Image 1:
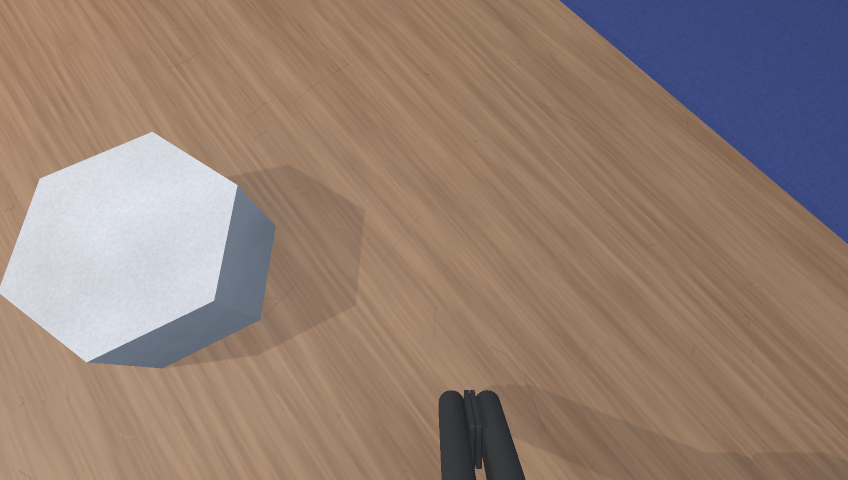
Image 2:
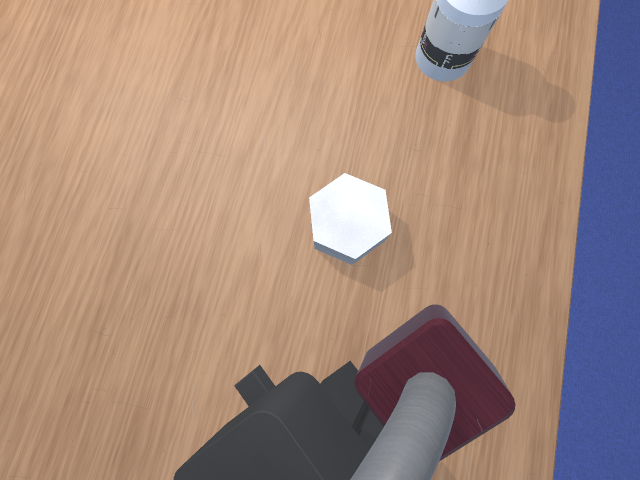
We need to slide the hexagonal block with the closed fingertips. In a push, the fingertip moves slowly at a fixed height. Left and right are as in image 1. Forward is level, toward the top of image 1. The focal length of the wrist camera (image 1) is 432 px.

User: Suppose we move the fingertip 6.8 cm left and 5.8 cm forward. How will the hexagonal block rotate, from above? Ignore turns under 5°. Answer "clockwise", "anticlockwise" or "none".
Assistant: anticlockwise

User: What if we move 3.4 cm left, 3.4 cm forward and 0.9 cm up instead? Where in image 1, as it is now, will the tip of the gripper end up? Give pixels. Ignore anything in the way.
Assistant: [334, 269]

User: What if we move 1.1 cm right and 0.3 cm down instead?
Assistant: [511, 407]

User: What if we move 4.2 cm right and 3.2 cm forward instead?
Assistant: [617, 284]

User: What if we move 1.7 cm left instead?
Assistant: [401, 408]

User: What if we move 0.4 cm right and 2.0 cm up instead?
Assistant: [497, 412]
